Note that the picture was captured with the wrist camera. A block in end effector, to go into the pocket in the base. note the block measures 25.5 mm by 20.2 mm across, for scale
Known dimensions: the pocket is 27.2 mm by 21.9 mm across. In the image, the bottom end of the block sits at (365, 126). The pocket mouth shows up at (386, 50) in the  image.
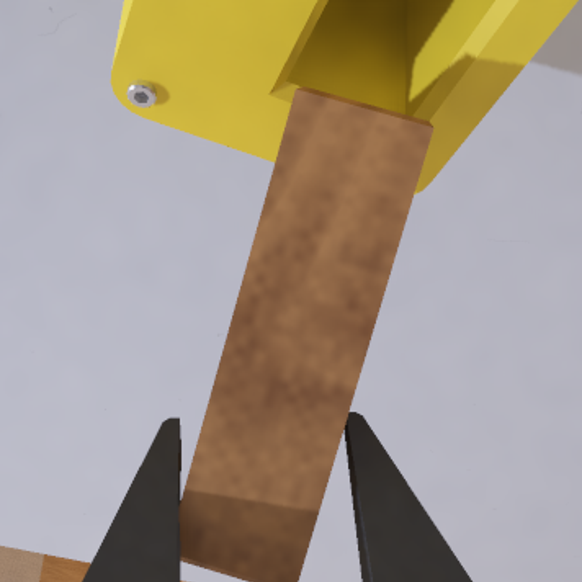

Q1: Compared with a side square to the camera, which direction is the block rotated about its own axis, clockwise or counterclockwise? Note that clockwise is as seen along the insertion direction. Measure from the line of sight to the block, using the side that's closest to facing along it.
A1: Counterclockwise
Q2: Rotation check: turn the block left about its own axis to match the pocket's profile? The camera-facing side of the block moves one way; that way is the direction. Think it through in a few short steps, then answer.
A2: Across its tip, its midline runs from (308, 110) to (423, 142)
Matched to the pocket, that would run from (311, 105) to (417, 147)
So it's rolled about 21° left
Answer: No
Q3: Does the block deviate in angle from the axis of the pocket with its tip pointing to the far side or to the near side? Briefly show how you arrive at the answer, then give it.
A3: If it were straight, the block would be seen about 45° from end-on
It's seen about 76° from end-on
Its tail end leans 76 - 45 = 31° to the far side, so its tip points to the near side
Answer: Near side
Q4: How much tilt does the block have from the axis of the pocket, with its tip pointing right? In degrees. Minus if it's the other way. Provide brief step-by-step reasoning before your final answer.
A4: Tip at (365, 126)
50 mm back along its center line: (274, 439)
If it were straight, that would be at (357, 413)
The difference has a component of 91.5 px left
At about 6.84 px/mm, that's 91.5 / 6.84 = 13.4 mm
Its tail end leans asin(13.4 / 50) = 16° that way, so its tip points right
Answer: 16
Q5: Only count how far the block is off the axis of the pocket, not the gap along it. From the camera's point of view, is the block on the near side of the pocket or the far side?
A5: The far side.
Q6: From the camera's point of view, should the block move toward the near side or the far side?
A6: Toward the near side.
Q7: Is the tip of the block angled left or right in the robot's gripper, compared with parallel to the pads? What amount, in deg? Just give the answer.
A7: 18° right
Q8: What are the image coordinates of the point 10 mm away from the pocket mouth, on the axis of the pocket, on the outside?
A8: (385, 99)
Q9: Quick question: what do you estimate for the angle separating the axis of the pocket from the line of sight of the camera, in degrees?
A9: 41
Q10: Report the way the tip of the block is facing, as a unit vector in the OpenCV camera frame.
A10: [0.28, -0.95, -0.13]
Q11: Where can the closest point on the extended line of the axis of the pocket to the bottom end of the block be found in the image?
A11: (385, 96)
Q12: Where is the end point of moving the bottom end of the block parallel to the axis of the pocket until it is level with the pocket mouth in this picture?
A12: (366, 82)
